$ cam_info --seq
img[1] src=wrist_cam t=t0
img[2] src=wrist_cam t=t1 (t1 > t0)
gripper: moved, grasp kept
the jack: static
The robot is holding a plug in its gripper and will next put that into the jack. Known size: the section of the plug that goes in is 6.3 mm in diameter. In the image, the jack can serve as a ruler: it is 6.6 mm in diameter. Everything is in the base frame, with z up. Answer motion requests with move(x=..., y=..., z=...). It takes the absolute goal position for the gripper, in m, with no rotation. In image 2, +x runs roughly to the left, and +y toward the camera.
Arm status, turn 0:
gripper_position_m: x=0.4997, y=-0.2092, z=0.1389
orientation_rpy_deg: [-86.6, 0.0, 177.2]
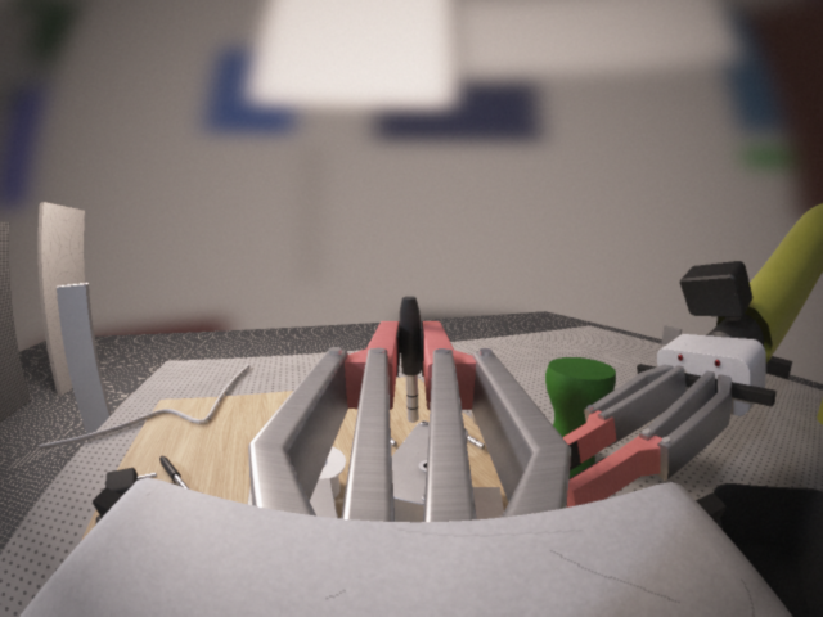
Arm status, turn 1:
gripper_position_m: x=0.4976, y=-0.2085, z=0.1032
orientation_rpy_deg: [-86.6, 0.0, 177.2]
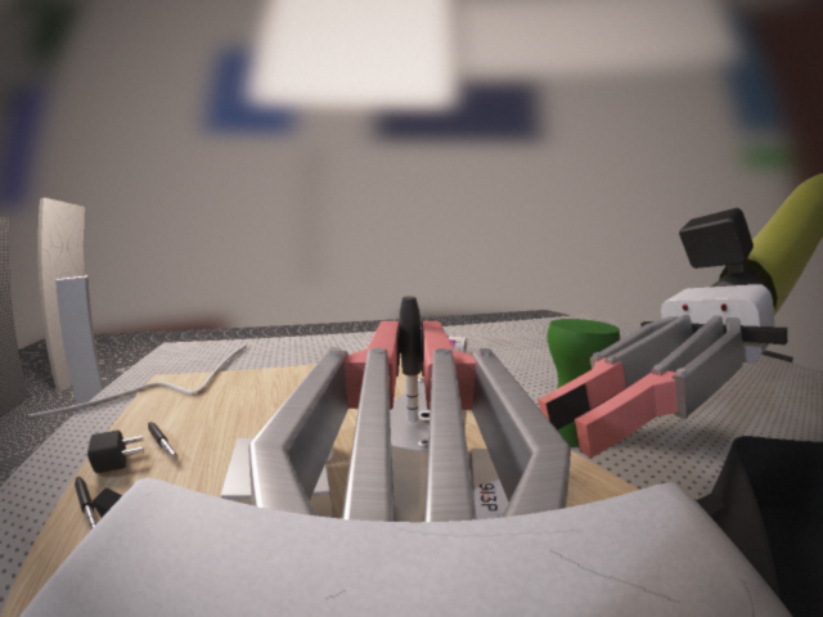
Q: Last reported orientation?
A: [-86.6, 0.0, 177.2]
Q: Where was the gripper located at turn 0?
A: x=0.4997, y=-0.2092, z=0.1389
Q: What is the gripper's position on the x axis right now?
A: 0.4976
